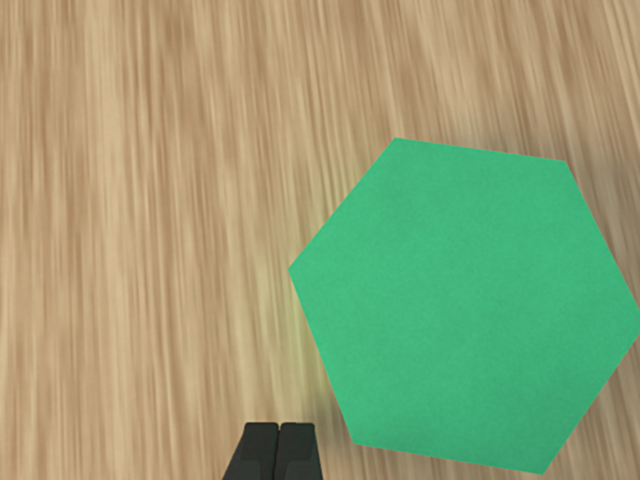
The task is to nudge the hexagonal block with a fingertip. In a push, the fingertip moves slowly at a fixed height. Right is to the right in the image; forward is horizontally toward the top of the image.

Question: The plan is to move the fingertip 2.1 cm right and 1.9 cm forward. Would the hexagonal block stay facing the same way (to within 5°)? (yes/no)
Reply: yes
